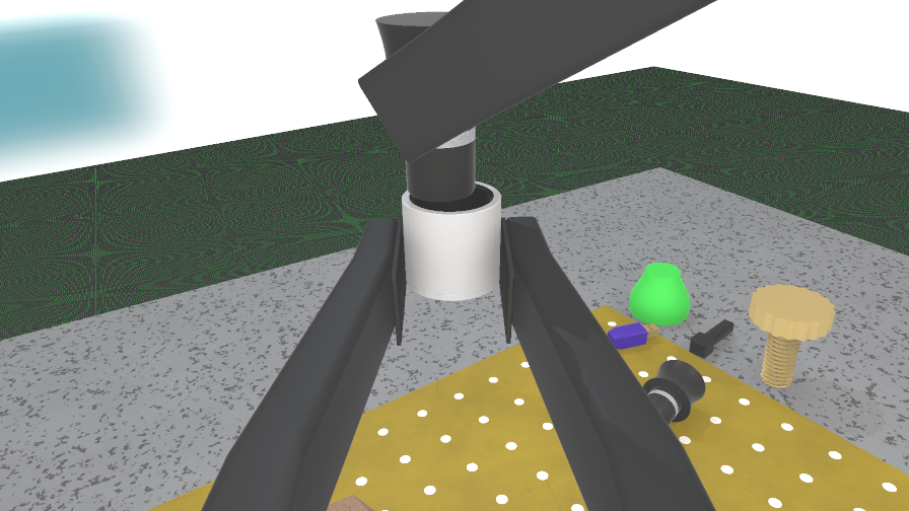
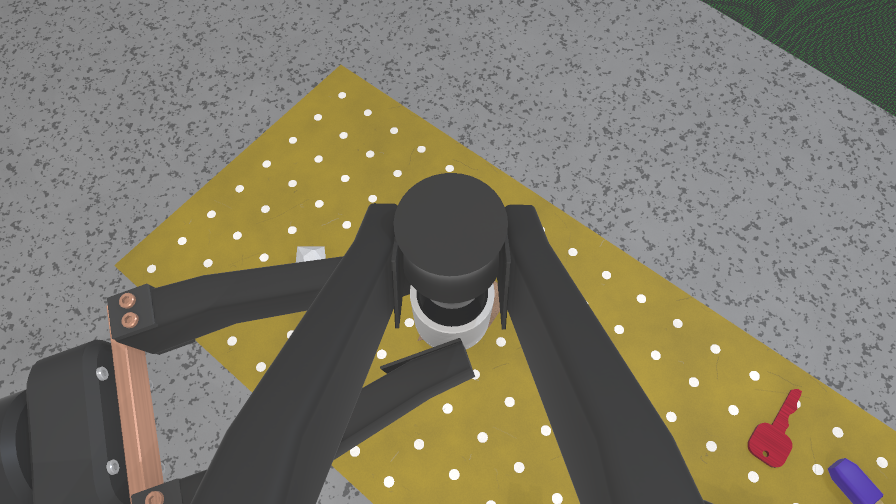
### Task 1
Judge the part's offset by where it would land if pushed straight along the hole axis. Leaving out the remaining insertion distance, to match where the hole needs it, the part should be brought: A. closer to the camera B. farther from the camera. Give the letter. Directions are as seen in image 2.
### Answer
A
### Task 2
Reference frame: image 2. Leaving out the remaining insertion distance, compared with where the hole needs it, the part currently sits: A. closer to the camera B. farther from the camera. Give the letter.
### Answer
B
